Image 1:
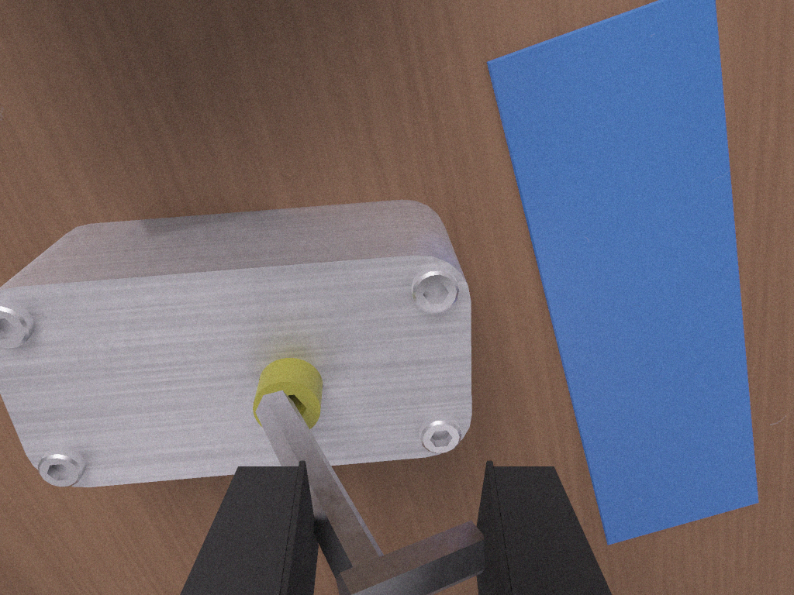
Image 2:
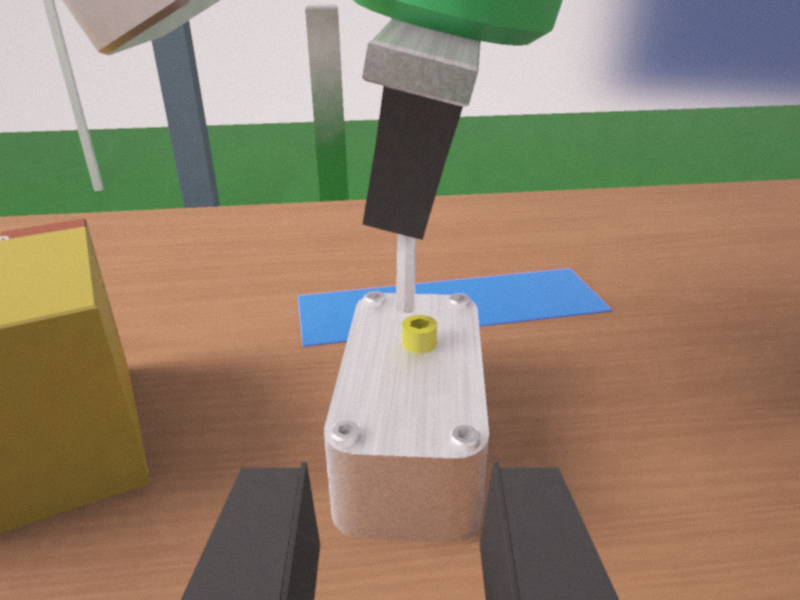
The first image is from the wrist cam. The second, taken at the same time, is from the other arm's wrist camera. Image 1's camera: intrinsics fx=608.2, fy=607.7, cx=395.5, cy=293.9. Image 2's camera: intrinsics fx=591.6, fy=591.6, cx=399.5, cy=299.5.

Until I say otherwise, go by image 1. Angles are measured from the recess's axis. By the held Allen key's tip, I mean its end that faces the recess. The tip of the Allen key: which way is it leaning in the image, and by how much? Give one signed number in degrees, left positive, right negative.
22°

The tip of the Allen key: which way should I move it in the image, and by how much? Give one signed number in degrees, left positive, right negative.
-22°

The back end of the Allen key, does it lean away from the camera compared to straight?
No

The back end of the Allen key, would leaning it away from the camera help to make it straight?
Yes

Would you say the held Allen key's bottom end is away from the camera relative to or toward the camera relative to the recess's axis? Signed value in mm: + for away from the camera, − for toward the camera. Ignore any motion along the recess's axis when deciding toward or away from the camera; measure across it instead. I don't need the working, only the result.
-4

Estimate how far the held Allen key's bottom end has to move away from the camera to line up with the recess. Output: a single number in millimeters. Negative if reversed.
4

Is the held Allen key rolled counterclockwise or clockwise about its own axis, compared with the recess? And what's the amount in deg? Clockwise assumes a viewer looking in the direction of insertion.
clockwise, 3°

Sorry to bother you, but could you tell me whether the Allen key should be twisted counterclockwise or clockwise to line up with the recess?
Counterclockwise
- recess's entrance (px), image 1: [286, 409]
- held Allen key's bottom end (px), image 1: [273, 405]
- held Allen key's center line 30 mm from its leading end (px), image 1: [356, 560]
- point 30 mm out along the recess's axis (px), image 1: [258, 581]
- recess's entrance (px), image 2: [419, 323]
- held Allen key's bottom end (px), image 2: [405, 311]
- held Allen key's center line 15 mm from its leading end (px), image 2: [406, 257]
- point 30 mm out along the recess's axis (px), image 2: [420, 222]
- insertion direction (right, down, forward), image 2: [0.01, 0.87, 0.49]
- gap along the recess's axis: 4 mm
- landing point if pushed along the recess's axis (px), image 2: [405, 324]
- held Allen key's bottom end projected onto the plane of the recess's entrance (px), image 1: [277, 388]

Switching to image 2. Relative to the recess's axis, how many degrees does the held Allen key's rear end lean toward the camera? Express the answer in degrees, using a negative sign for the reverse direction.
-23

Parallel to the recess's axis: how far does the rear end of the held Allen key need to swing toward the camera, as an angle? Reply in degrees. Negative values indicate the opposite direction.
23
